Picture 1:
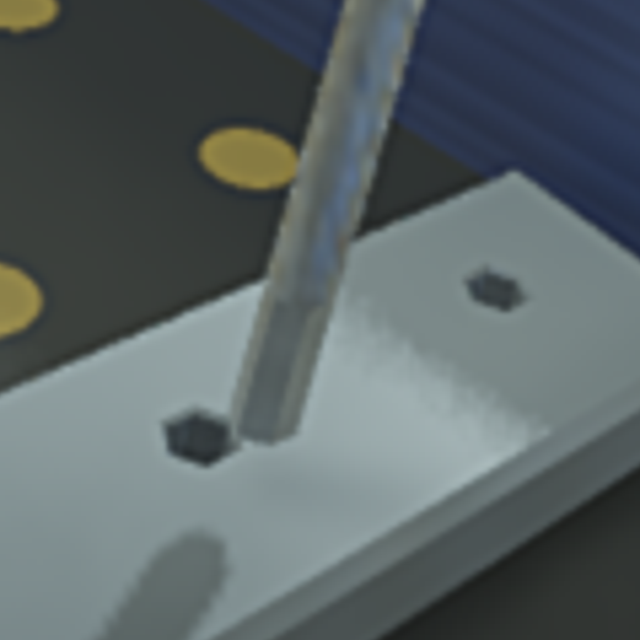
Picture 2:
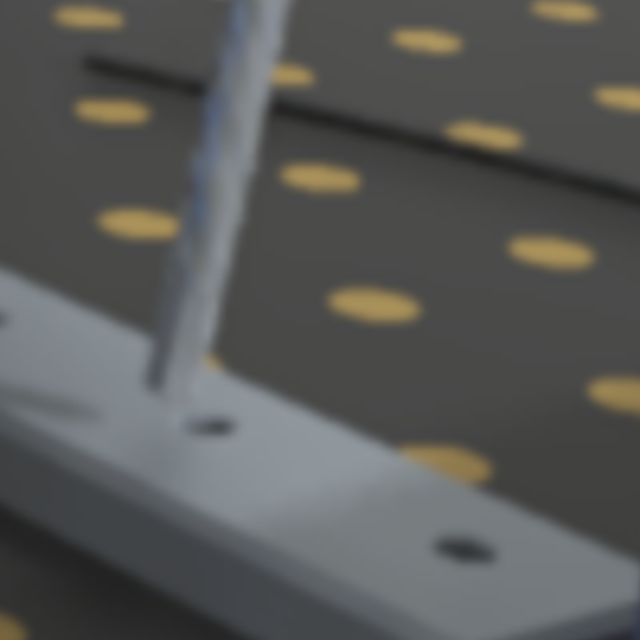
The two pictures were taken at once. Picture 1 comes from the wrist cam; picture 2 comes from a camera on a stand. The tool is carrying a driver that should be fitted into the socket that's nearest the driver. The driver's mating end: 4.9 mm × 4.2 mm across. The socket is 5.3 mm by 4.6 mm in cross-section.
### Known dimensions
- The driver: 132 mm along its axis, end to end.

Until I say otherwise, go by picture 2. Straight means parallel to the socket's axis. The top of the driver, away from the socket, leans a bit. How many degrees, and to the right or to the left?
7° to the right

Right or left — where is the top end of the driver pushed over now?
It is pushed over to the right.
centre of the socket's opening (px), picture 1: [201, 435]

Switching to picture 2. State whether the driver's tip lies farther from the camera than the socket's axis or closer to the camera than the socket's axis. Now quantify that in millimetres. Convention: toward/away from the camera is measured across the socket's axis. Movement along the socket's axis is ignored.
closer, 3.4 mm
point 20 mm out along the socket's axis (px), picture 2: [228, 202]
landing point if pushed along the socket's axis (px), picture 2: [165, 433]

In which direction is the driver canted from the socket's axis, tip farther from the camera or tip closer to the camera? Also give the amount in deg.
farther, 1 degree
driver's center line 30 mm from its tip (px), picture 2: [245, 60]
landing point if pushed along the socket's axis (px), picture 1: [247, 476]
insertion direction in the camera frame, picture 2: [-0.06, 0.96, 0.28]
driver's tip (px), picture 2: [169, 391]
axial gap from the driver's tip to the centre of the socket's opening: 3.7 mm
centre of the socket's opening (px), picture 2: [205, 423]
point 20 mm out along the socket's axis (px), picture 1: [272, 176]

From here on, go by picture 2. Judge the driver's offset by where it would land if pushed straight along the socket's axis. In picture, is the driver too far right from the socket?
No

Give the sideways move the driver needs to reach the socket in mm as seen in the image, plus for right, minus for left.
+3.3 mm
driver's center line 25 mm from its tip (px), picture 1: [362, 75]
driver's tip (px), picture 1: [261, 428]
